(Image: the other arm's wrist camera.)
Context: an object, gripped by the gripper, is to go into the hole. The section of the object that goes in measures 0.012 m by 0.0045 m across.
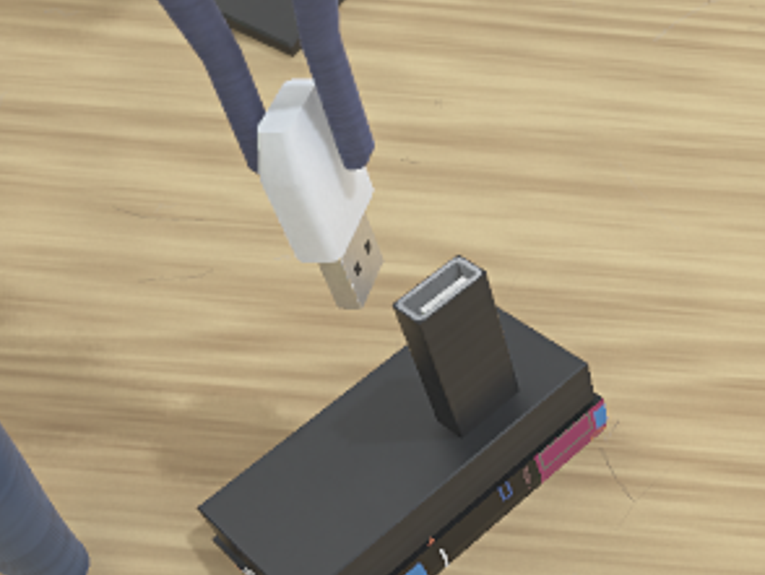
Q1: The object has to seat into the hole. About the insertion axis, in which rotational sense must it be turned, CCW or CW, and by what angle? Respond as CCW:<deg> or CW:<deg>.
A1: CW:33
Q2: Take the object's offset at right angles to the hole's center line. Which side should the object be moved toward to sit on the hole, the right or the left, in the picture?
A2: right
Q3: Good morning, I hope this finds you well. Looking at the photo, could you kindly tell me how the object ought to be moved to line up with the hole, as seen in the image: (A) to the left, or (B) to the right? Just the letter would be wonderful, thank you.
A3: B
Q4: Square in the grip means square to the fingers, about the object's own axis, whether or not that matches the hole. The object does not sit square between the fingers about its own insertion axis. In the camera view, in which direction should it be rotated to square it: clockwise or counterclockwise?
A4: Counterclockwise
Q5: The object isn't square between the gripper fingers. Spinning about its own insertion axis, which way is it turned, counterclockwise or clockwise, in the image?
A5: clockwise
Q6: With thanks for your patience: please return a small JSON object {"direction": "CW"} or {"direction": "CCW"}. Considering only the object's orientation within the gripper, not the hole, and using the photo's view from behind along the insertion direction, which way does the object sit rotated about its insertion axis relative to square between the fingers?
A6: {"direction": "CW"}
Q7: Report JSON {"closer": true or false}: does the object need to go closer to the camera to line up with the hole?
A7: {"closer": true}
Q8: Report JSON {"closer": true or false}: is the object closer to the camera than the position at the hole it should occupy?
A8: {"closer": false}
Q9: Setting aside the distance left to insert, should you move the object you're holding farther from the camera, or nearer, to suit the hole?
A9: Nearer
